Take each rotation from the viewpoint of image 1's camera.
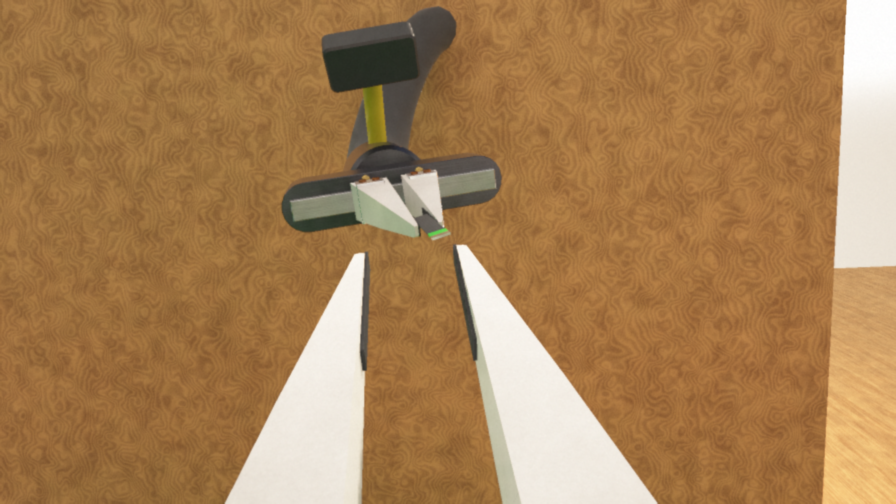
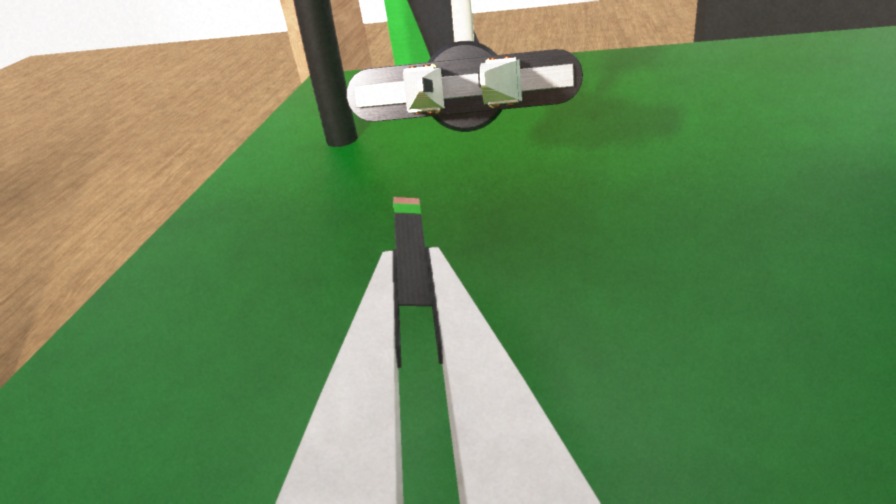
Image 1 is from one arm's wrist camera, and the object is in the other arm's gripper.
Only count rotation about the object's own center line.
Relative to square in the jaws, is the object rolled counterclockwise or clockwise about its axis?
Counterclockwise
